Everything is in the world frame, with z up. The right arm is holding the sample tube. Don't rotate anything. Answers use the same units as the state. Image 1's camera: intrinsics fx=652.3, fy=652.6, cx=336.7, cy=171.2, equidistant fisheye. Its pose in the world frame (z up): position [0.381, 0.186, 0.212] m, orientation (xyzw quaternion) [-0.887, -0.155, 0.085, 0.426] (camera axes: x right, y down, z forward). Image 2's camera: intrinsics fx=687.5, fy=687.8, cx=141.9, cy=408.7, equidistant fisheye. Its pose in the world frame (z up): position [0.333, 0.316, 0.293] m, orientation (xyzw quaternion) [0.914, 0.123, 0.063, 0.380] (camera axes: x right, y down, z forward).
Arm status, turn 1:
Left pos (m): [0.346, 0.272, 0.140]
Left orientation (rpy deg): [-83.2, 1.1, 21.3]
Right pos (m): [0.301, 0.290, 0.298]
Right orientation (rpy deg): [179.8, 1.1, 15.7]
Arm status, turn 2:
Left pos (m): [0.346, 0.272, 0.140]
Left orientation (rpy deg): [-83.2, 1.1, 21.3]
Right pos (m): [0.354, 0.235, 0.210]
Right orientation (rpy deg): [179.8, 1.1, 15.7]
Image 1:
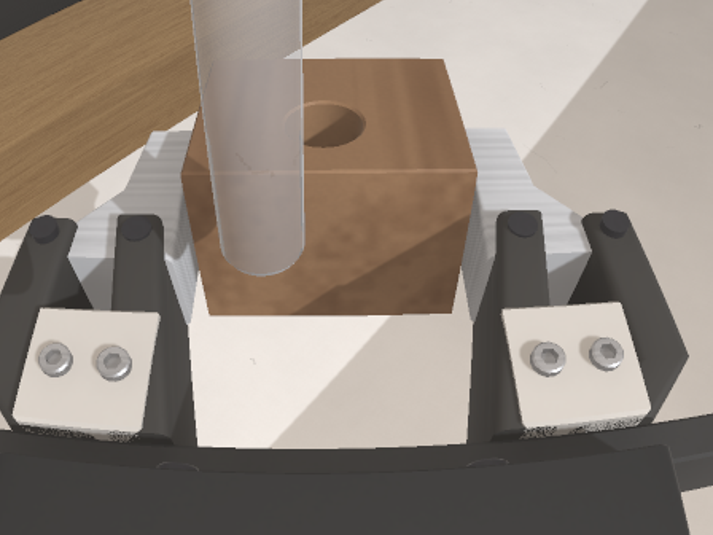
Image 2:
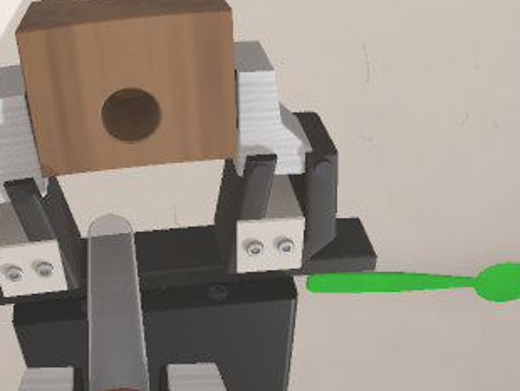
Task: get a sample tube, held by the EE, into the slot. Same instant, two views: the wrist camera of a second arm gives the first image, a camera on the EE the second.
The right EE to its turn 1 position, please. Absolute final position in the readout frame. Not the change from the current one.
[0.301, 0.290, 0.298]

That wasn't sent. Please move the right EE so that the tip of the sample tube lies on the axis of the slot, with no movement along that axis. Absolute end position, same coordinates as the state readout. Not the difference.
[0.351, 0.264, 0.210]

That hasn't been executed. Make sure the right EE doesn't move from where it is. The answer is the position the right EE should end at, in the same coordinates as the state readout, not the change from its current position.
[0.354, 0.235, 0.210]
